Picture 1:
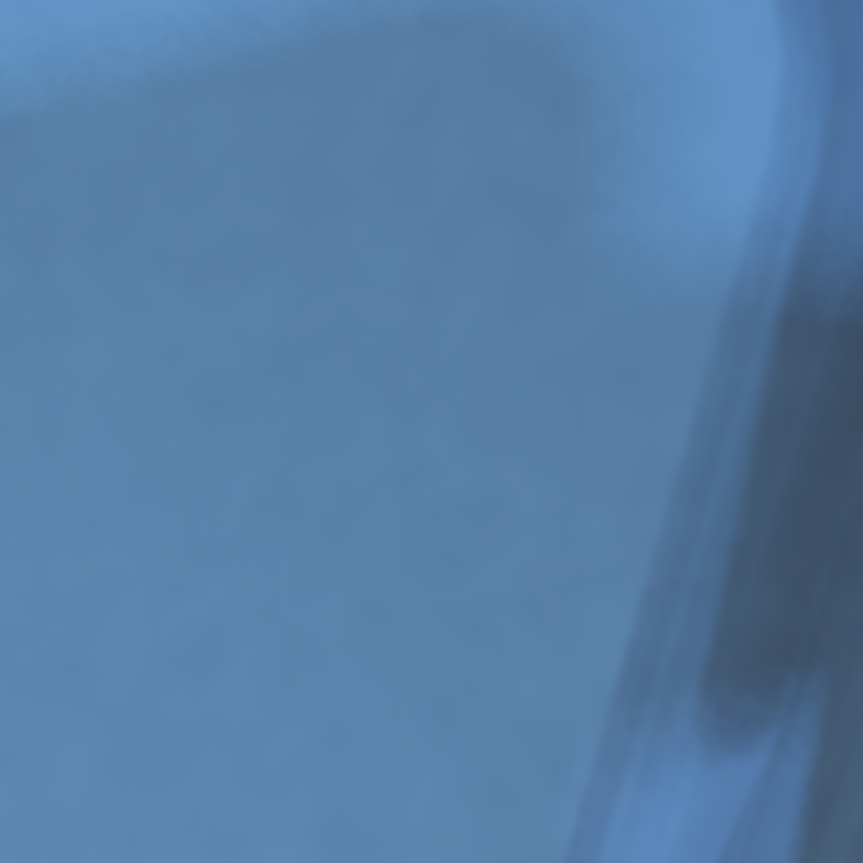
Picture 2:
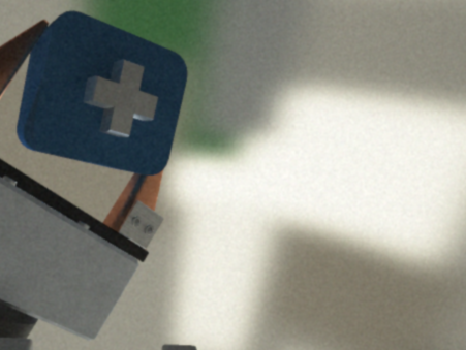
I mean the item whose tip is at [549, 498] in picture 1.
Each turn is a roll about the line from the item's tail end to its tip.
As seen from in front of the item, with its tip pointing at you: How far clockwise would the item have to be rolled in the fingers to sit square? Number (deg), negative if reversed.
21.4

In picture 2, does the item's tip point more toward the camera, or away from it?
toward

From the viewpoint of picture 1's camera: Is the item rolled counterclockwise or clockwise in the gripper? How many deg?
clockwise, 21.4 degrees

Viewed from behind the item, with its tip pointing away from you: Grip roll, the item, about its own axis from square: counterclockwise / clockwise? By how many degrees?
clockwise, 21.4 degrees

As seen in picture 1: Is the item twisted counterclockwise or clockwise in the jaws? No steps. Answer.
clockwise
